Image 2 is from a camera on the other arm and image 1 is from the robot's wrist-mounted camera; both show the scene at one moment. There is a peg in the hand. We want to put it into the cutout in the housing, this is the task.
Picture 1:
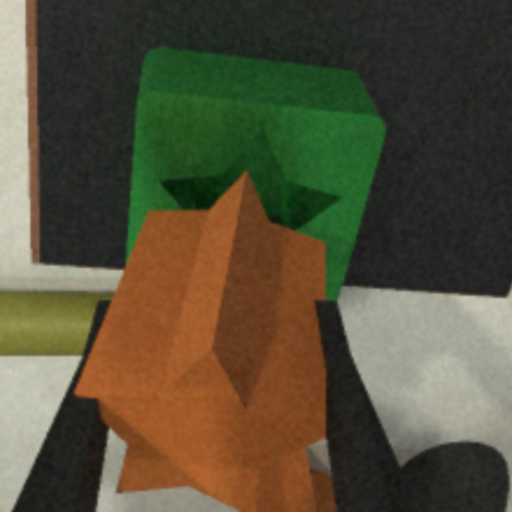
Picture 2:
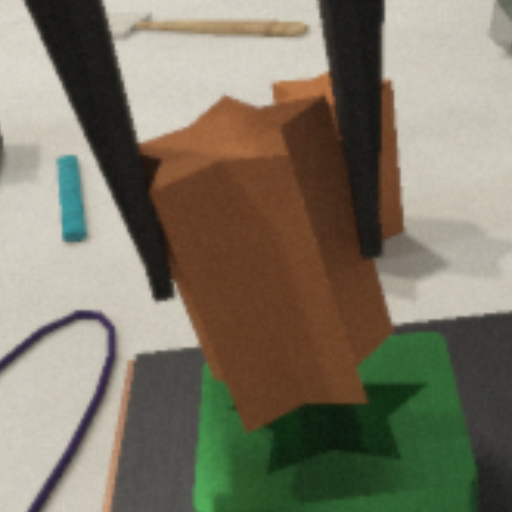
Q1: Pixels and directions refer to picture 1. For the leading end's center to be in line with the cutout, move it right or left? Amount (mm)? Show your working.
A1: Leading end at (233, 250), cutout at (247, 214)
Gap along the axis ≈ 11.6 mm
Pushed straight in, it lands at (230, 219)
Its miss has a component of 17.7 px left
Scale that way ≈ 4.54 px/mm
Offset = 17.7 / 4.54 = 3.9 mm
Final answer: Right, 3.9 mm
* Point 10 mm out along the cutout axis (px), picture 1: (251, 241)
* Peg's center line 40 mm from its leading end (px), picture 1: (204, 396)
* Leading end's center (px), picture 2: (304, 371)
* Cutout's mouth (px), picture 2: (329, 414)
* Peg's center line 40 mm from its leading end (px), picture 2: (238, 182)
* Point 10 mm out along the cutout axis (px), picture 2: (324, 371)
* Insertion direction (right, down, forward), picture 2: [0.07, 0.82, 0.57]
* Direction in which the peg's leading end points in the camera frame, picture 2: [0.23, 0.79, 0.57]
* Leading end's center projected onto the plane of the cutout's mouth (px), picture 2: (311, 420)
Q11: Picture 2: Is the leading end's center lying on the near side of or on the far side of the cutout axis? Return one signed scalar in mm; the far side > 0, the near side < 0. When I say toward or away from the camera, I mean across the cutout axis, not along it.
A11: -1.4
